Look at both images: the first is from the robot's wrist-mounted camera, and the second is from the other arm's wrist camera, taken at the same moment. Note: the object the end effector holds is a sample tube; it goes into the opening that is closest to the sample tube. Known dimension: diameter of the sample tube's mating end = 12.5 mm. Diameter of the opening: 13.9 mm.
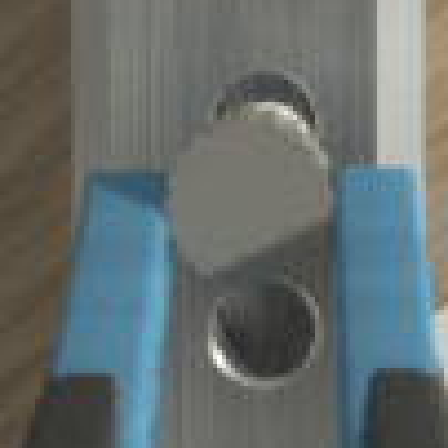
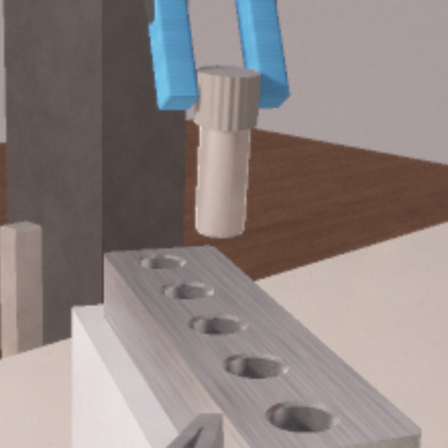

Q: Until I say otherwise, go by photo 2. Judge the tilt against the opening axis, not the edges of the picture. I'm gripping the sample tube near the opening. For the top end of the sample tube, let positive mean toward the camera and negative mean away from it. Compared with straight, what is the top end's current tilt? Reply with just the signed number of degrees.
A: 4
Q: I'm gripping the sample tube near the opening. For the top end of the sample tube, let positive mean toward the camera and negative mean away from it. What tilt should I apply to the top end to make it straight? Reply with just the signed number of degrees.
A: -4
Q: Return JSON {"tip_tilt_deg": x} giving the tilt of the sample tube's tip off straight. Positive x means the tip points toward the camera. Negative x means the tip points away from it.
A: {"tip_tilt_deg": -4}
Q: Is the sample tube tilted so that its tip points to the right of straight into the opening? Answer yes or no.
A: no
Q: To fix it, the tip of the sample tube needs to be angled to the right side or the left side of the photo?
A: It needs to be angled to the right side.
